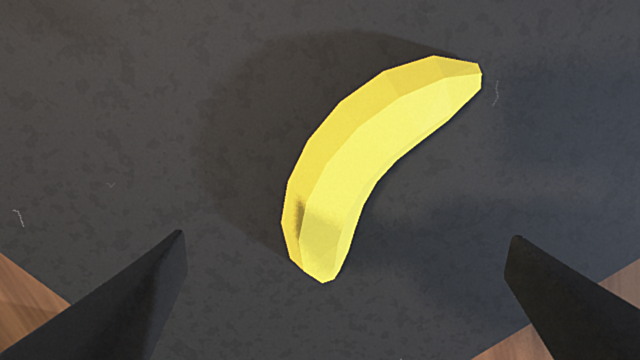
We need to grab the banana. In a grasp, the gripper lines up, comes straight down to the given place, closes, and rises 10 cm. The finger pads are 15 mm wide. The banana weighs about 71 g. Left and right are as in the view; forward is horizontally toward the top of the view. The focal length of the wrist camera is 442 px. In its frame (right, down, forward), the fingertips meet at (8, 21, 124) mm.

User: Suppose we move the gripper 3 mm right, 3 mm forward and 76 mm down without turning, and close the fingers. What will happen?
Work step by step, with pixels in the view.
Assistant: Open fingertips: (239, 149) and (445, 153)
Their height above the table: 7 mm
Way in: clear.
The fingers overlap it by 23 mm from their tips.
Width at the pads: 48 mm
Once gripped, the pads press on it about 5° from head-on.
Weight: about 71 g
Center of mass: (355, 168), 6 mm horizontally from the middle of where it's gripped
The pads can hold that.
Answer: It's held firmly, and lifts cleanly.

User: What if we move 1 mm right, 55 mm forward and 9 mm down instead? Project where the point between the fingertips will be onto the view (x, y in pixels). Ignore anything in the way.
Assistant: (353, 46)

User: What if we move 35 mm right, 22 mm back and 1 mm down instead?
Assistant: (461, 313)
